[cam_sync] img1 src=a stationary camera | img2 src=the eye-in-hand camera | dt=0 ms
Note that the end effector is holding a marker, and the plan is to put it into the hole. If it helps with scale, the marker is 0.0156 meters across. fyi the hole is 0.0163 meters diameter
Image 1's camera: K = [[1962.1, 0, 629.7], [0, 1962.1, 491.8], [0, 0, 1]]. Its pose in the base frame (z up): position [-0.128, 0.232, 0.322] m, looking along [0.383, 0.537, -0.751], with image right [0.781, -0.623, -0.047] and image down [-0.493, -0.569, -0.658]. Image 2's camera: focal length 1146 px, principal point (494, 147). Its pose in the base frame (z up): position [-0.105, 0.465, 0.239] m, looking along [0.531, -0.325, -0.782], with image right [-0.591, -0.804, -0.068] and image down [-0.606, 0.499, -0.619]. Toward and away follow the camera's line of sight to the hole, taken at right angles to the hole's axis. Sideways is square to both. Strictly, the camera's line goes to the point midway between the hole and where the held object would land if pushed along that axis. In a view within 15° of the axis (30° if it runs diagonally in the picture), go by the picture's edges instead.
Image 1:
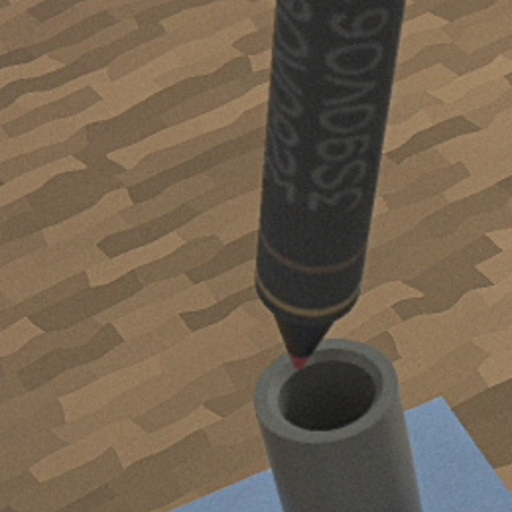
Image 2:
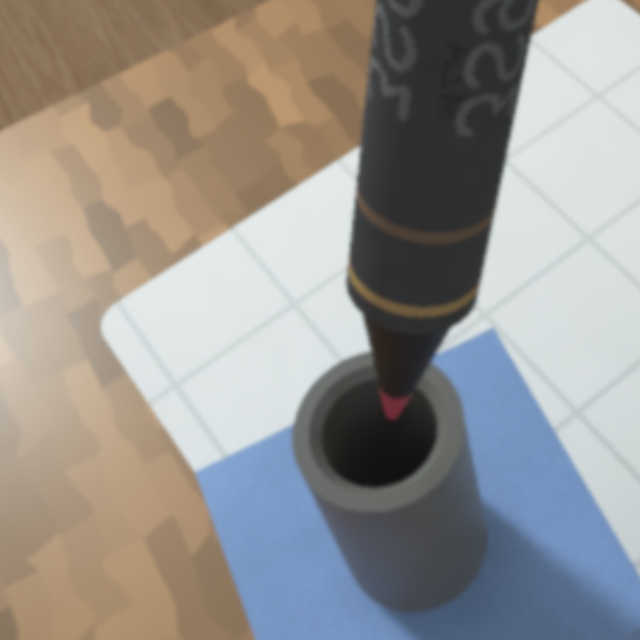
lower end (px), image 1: (298, 365)
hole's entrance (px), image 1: (325, 389)
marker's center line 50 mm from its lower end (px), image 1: (320, 173)
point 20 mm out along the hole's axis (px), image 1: (304, 300)
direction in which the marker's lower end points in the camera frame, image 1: [-0.21, 0.47, 0.86]
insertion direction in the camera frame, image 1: [0.05, 0.66, 0.75]
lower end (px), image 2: (392, 414)
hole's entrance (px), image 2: (378, 426)
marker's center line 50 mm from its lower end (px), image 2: (441, 101)
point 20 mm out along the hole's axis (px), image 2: (354, 357)
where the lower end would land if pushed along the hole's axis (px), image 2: (401, 444)
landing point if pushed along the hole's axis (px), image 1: (308, 405)
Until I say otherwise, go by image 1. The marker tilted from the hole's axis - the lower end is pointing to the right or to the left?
left
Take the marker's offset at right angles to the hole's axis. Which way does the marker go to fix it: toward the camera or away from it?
Away from the camera, 2.7 mm.
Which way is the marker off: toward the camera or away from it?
Toward the camera, 2.7 mm.
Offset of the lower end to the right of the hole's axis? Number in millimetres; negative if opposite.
-3.3
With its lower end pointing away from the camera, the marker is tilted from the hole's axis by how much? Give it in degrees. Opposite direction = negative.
16
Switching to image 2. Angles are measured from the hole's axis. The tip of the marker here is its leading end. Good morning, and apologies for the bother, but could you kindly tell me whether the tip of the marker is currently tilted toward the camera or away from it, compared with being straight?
Toward
